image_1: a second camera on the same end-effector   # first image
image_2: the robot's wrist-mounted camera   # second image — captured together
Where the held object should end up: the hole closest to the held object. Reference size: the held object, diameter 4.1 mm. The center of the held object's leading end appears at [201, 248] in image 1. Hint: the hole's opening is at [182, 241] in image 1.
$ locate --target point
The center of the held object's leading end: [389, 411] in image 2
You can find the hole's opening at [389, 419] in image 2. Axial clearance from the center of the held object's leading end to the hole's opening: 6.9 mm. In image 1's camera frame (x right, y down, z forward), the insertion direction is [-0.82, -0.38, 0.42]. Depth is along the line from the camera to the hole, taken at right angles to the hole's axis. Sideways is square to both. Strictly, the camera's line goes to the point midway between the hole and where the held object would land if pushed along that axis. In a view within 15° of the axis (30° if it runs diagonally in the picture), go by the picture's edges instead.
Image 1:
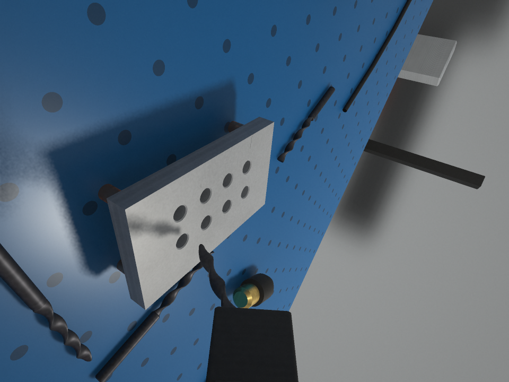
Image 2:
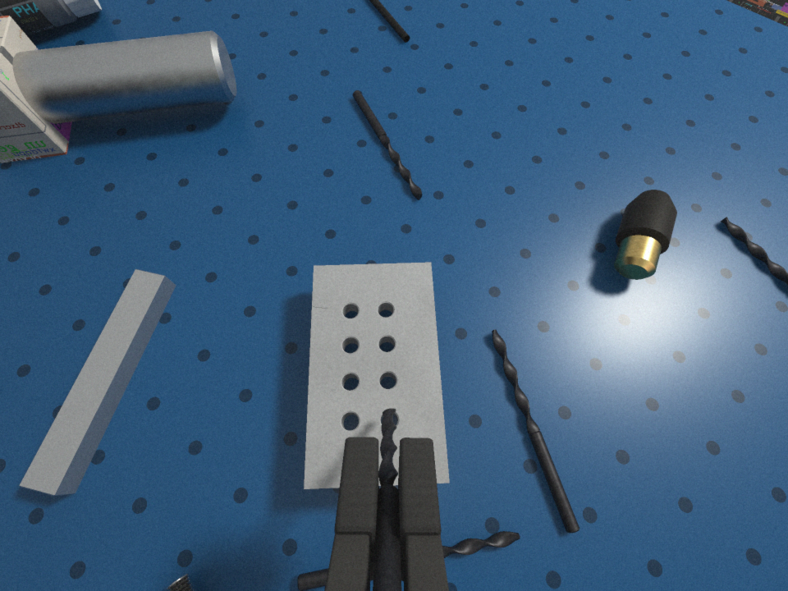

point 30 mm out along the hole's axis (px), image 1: [259, 287]
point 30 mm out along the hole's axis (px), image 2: [389, 406]
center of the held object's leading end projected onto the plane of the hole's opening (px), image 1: [185, 238]
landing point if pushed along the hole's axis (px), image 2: [389, 414]
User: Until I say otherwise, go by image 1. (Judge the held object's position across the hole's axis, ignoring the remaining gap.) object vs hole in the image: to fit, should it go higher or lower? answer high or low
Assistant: low
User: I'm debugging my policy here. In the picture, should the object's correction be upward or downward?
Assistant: Downward
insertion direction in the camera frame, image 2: [-0.01, 0.39, 0.92]
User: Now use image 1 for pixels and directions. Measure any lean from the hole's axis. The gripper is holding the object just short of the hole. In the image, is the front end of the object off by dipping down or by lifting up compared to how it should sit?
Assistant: up
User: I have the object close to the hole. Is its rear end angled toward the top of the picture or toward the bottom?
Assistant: Bottom
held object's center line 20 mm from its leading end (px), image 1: [223, 296]
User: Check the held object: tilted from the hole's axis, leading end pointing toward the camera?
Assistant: no
